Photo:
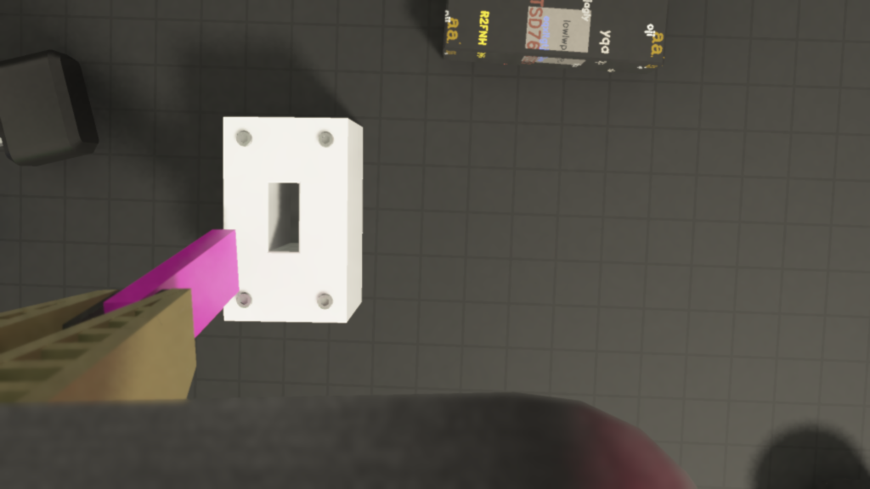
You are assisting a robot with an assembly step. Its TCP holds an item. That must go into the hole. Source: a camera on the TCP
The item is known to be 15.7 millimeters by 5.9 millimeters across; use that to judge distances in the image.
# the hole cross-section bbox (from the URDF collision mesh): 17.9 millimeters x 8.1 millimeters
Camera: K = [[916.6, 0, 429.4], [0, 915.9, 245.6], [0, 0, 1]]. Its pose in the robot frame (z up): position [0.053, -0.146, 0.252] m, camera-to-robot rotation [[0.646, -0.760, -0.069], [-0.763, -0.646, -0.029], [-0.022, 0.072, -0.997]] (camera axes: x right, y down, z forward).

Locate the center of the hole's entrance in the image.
(283, 217)
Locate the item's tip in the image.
(226, 260)
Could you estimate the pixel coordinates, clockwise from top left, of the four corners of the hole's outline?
(267, 182), (299, 182), (298, 252), (267, 251)
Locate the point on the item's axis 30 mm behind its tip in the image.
(194, 287)
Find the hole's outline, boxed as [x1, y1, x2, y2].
[267, 182, 299, 252]
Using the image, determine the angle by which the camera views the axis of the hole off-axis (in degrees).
11°
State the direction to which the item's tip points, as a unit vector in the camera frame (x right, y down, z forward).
[0.01, -0.18, 0.98]
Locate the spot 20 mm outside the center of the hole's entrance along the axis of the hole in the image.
(268, 220)
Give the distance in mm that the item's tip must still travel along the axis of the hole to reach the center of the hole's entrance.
Hard to tell from nearly end-on: roughly 0 to 22 mm. A side view would settle it.
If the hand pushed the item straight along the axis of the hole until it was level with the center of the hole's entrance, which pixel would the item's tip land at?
(233, 257)
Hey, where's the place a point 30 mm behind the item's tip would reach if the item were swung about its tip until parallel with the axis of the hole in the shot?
(192, 272)
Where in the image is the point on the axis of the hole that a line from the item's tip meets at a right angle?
(277, 218)
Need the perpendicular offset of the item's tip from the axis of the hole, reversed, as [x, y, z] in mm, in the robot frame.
[16.5, -3.3, 0.0]
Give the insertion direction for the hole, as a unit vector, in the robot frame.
[0.00, 0.00, -1.00]
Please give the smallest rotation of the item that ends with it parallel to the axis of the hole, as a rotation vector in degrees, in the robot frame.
[-5, 5, 0]
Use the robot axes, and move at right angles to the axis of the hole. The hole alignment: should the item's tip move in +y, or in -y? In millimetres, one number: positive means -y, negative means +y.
3
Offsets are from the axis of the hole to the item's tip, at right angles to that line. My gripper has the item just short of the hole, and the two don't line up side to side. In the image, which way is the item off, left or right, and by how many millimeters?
Left, 13 mm
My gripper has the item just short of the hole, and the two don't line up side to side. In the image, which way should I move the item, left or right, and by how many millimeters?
Right, 13 mm
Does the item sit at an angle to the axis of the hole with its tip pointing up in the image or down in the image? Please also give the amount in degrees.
up, 6°
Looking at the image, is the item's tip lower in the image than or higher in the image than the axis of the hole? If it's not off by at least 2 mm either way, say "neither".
lower
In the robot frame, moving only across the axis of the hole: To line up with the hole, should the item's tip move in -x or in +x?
+x
